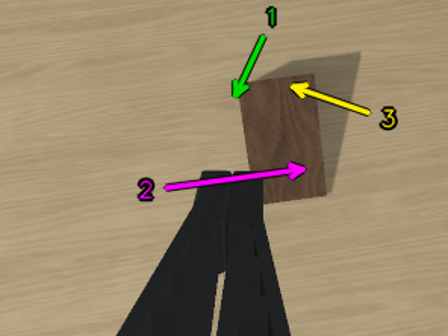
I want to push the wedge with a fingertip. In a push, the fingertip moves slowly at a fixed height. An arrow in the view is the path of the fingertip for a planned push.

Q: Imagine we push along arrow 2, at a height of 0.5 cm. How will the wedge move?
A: It slides, and turns counterclockwise by about 50° (seen from above).
